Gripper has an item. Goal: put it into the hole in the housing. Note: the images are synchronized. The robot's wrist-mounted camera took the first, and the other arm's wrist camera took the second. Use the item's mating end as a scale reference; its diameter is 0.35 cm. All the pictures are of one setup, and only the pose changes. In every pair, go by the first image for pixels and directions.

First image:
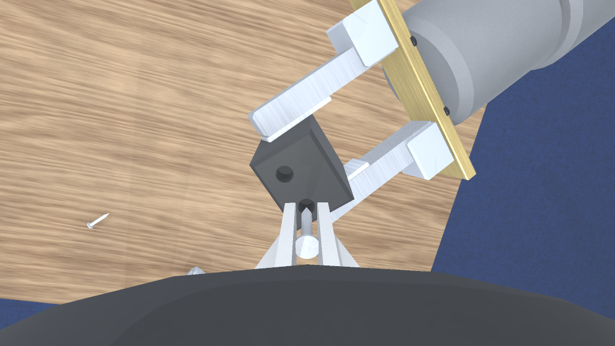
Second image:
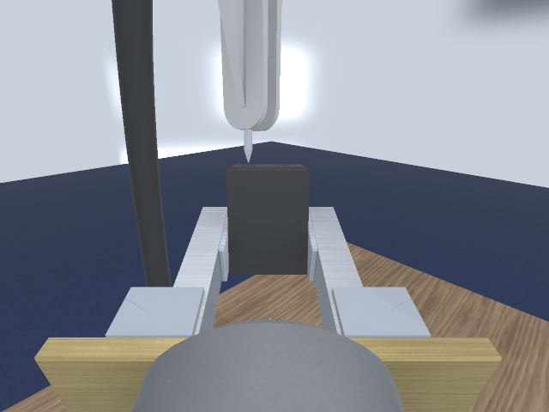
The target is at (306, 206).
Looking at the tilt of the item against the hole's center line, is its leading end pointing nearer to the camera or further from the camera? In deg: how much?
0 degrees
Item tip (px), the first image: (306, 208)
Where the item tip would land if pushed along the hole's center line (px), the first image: (306, 206)

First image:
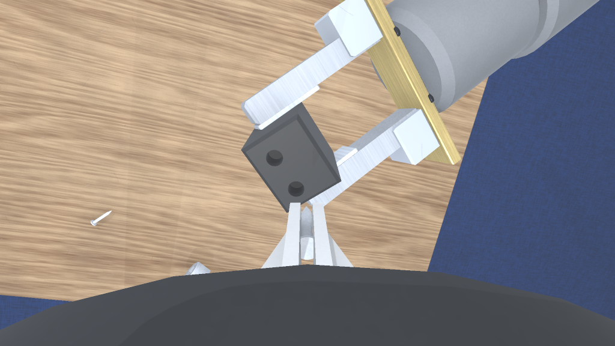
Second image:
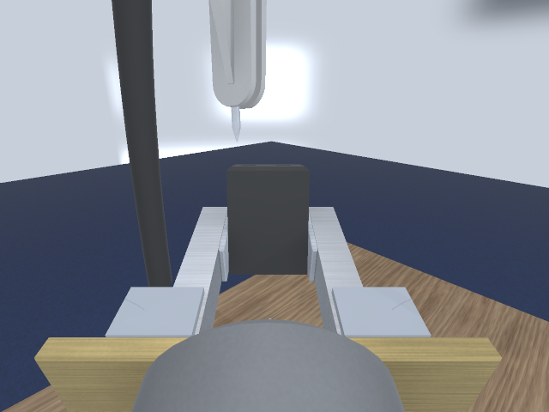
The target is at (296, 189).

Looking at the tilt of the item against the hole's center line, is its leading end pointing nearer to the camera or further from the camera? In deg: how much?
2 degrees nearer
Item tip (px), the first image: (306, 206)
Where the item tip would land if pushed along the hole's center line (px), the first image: (306, 195)

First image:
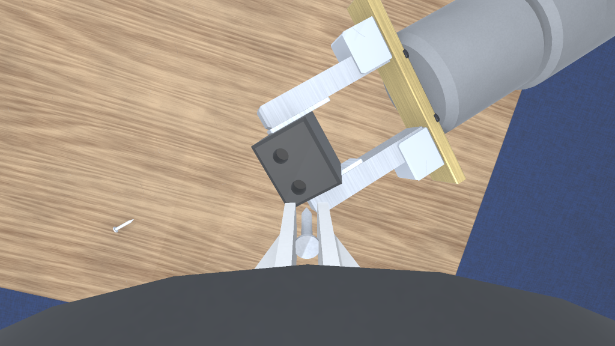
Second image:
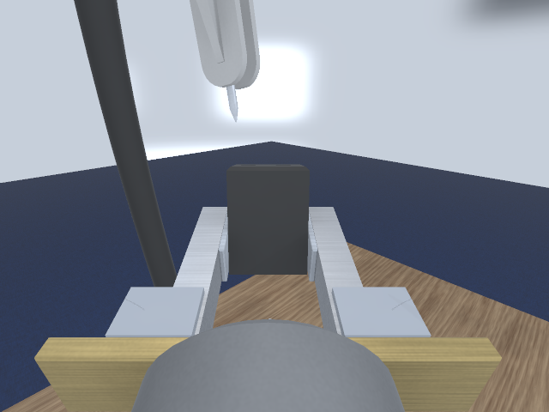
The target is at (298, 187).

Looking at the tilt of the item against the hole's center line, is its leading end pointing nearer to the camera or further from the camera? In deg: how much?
5 degrees nearer
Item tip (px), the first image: (306, 208)
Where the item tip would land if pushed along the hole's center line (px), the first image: (310, 194)

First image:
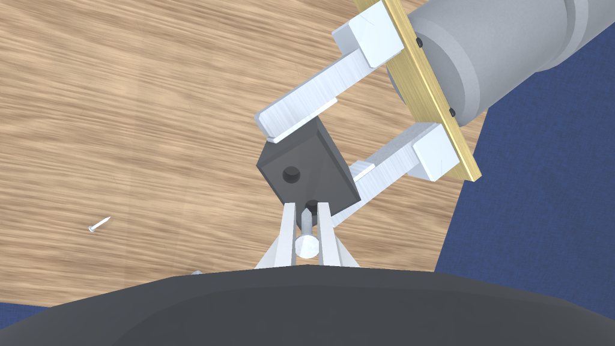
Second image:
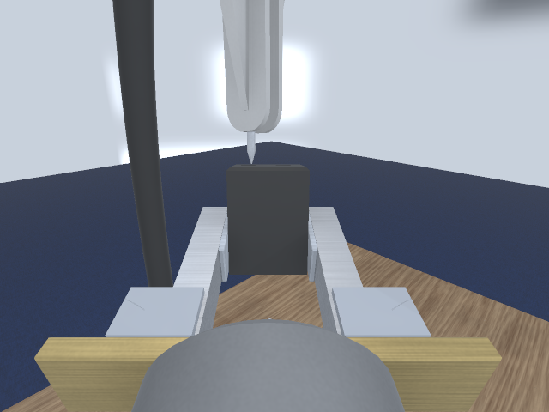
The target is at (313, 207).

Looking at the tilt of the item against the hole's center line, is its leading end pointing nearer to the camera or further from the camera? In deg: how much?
0 degrees
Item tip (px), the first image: (306, 208)
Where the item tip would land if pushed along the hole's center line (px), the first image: (306, 208)

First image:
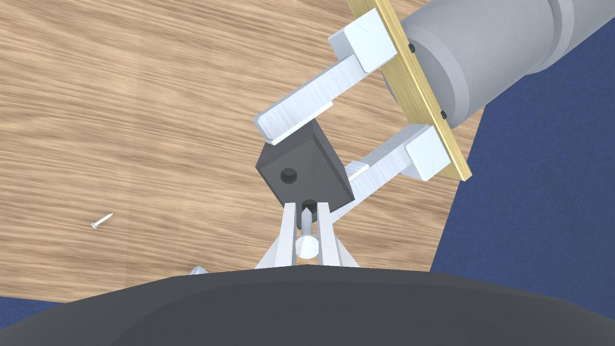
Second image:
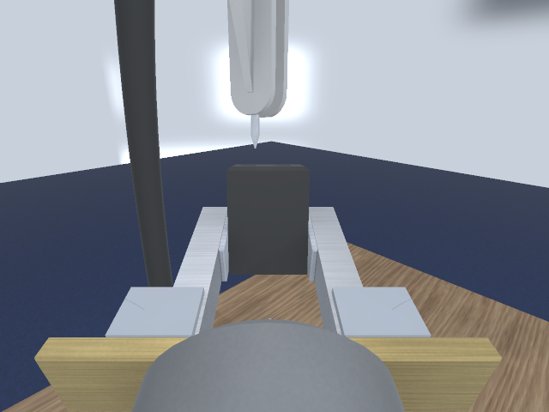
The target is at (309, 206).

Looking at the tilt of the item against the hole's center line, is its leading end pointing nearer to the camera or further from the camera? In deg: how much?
0 degrees
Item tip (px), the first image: (306, 208)
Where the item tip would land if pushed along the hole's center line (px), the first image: (306, 200)
